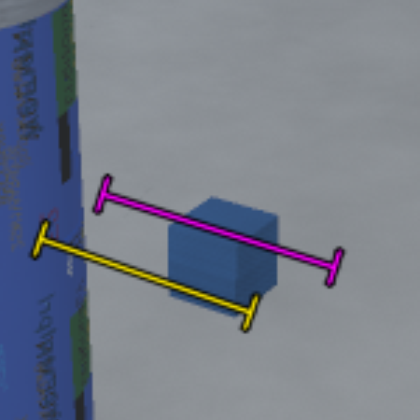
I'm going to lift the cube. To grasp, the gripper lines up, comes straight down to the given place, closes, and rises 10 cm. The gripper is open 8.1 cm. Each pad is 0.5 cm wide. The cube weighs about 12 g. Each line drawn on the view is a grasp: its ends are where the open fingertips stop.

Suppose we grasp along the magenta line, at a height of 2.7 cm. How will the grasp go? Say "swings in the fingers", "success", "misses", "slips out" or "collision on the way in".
misses
